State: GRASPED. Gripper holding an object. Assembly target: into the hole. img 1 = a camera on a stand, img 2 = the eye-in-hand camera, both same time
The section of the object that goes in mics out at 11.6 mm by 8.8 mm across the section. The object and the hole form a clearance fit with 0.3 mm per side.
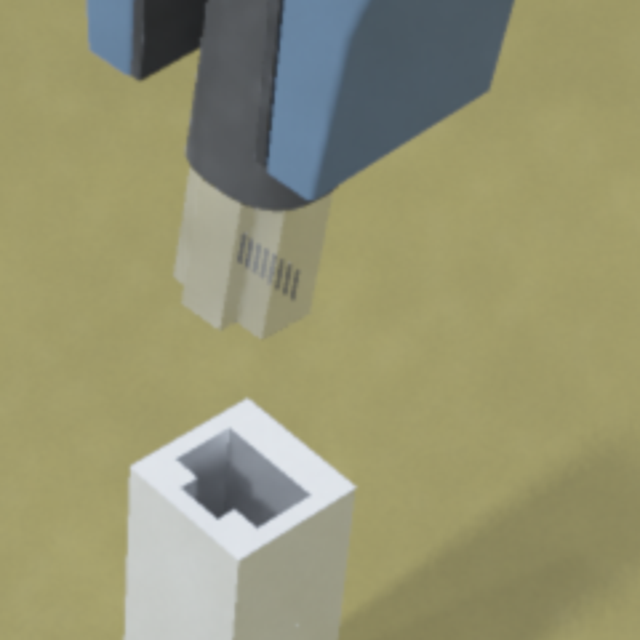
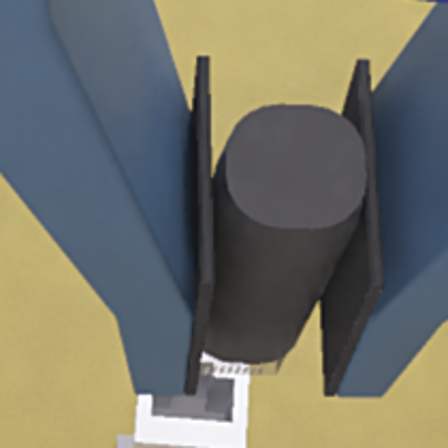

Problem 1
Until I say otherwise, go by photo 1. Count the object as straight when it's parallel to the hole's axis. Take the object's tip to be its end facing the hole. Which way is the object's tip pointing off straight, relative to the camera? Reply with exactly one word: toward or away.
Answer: toward

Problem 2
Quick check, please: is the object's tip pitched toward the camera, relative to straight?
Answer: Yes

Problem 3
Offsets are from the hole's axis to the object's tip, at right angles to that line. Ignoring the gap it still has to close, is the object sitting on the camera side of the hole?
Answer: No

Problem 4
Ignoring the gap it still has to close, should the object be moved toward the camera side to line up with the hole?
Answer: Yes

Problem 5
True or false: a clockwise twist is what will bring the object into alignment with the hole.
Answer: True

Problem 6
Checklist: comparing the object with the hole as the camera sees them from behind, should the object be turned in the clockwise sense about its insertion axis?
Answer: Yes

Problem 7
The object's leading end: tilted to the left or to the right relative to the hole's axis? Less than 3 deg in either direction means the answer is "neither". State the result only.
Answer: left

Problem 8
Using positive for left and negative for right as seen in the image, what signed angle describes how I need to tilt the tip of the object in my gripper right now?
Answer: -5°

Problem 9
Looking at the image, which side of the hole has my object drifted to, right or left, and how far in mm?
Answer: Left, 1.4 mm

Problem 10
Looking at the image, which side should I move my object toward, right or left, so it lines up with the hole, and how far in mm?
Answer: Right, 1.4 mm
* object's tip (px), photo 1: (241, 297)
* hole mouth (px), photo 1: (243, 477)
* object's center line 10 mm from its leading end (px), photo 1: (255, 212)
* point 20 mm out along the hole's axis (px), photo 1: (254, 327)
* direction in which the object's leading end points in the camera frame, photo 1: [-0.19, 0.76, 0.62]
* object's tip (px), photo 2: (231, 351)
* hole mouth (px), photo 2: (193, 396)
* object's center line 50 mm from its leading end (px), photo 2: (288, 187)
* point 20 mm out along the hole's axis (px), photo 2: (205, 340)
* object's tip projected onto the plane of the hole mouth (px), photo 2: (216, 408)
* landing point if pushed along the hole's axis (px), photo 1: (230, 450)

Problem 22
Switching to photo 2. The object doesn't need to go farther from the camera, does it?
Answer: Yes, it does.

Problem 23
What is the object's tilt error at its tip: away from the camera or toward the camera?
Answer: The tip is off by 7° away from the camera.

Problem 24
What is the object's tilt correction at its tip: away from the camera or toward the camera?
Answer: The tip needs 7° toward the camera.
